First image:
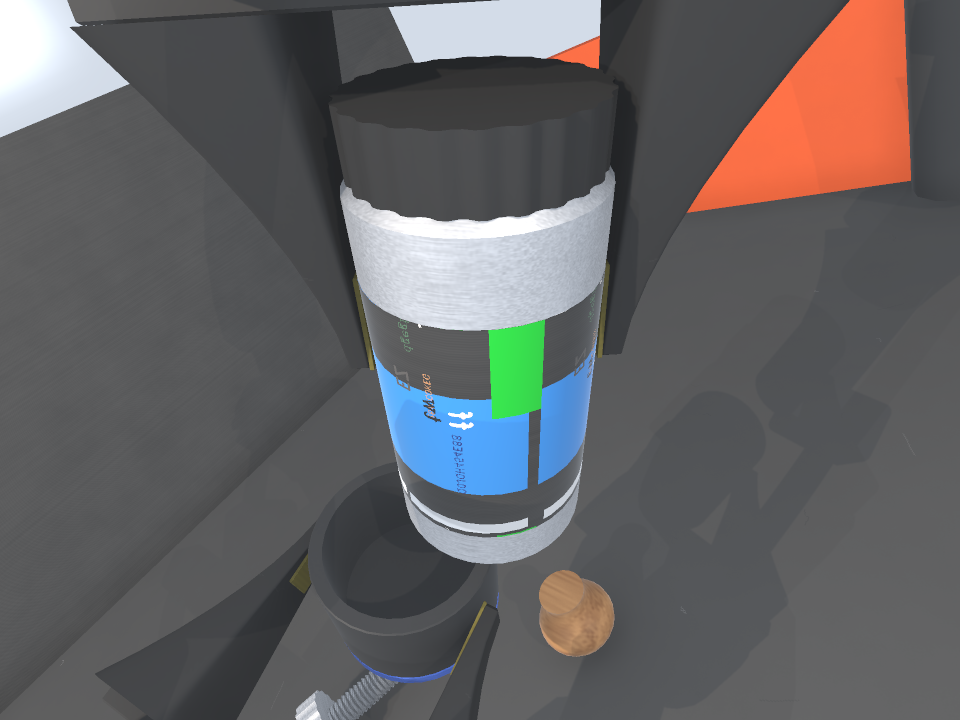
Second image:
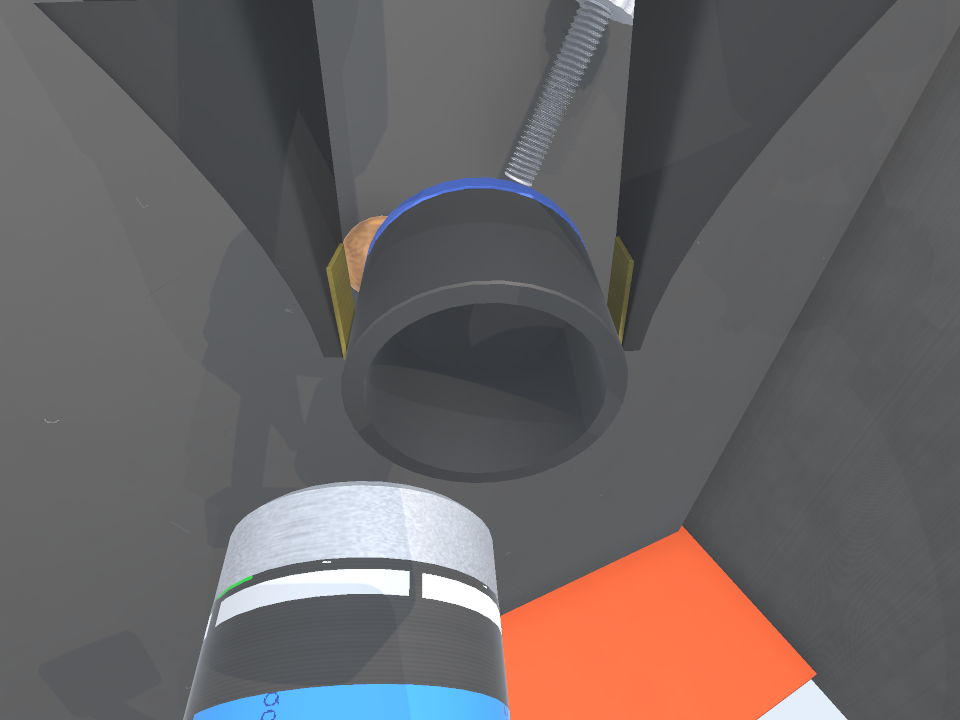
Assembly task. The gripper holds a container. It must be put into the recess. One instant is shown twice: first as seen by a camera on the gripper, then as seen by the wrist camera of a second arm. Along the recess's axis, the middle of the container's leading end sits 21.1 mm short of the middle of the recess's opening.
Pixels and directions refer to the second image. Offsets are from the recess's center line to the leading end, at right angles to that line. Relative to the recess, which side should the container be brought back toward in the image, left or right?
Right

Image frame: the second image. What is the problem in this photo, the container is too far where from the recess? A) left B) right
A

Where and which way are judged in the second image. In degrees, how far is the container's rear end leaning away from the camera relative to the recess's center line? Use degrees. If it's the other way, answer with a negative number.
3.5

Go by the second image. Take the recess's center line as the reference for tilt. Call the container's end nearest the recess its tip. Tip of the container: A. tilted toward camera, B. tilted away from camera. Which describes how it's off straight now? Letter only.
A

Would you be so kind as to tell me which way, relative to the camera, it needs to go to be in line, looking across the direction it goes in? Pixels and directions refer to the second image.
Toward the camera

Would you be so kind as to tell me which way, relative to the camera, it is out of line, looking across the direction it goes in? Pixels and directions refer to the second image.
Away from the camera
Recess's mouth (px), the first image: (402, 536)
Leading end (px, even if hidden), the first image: (491, 489)
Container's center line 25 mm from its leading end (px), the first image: (488, 425)
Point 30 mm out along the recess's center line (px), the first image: (385, 479)
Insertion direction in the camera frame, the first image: [0.05, 0.72, 0.69]
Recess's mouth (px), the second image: (485, 400)
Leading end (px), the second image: (366, 542)
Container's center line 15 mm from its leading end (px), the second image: (360, 628)
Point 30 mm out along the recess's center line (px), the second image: (496, 540)
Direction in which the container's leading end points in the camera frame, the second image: [-0.08, -0.72, 0.69]
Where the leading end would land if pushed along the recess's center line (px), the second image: (377, 451)
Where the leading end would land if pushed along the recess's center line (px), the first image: (493, 528)
